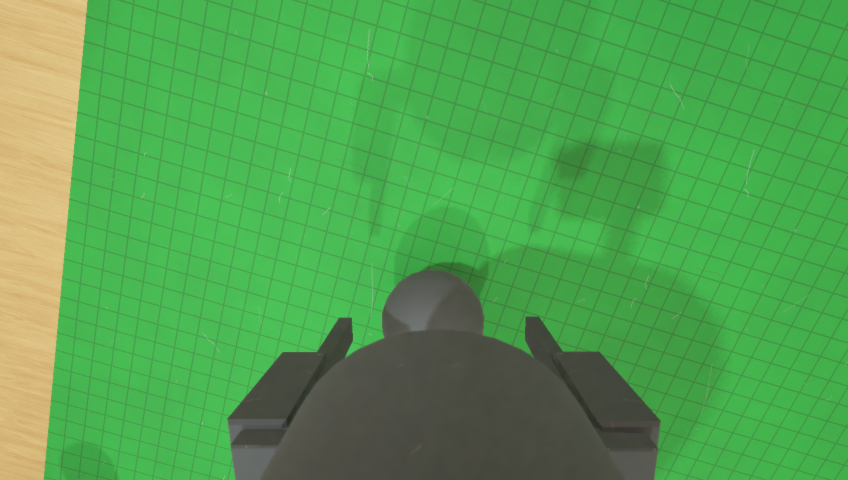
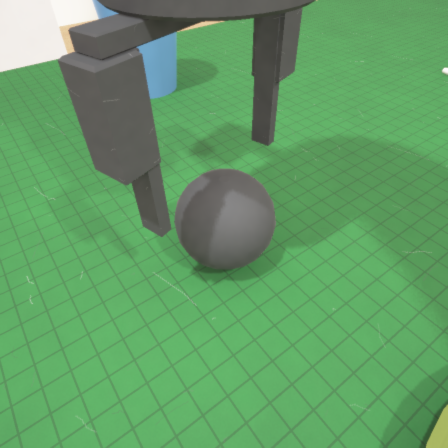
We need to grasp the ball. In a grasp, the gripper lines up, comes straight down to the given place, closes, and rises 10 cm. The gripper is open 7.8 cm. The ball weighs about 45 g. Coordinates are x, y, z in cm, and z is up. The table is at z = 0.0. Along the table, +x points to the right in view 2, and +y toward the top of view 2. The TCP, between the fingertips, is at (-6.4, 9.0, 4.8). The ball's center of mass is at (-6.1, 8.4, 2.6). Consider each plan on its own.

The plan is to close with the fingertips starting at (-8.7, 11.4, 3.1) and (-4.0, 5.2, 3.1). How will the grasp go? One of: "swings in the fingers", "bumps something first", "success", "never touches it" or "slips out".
success

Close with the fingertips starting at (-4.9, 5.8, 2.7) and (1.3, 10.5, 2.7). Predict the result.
A finger hits the ball on the way in.

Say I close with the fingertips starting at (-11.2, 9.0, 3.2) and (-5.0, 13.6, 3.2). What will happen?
The fingers miss it, and close on air.

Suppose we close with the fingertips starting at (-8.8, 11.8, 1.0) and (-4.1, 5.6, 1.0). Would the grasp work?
Yes

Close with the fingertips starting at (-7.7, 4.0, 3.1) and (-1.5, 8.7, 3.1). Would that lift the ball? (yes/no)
no

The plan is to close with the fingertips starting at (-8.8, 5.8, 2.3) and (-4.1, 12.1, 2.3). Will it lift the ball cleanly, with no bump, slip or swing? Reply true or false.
true

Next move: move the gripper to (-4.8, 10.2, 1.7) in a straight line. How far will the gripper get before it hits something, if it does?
About 2.2 cm

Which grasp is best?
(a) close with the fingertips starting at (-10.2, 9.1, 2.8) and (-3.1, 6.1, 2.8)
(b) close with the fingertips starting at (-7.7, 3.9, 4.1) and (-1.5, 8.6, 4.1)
(a)

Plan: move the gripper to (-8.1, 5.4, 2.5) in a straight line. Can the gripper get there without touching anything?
No.

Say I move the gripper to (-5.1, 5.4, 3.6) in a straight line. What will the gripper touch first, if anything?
Nothing
